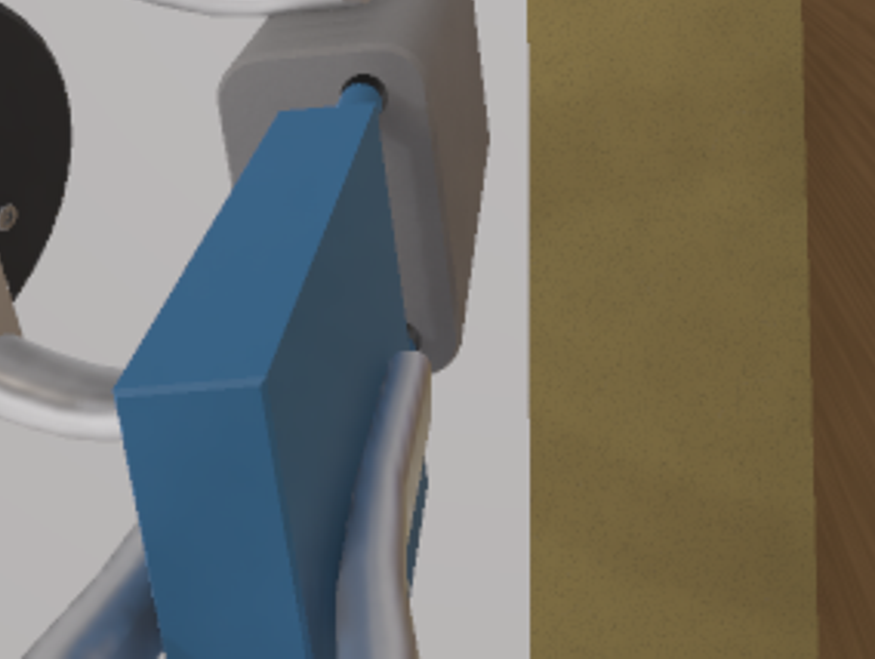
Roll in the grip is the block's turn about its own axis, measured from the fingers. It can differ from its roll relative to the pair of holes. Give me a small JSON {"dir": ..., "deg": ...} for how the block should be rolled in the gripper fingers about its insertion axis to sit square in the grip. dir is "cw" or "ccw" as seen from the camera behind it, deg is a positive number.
{"dir": "cw", "deg": 5}

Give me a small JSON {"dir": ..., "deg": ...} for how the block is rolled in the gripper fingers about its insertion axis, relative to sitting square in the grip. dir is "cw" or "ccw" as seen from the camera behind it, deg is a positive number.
{"dir": "ccw", "deg": 5}
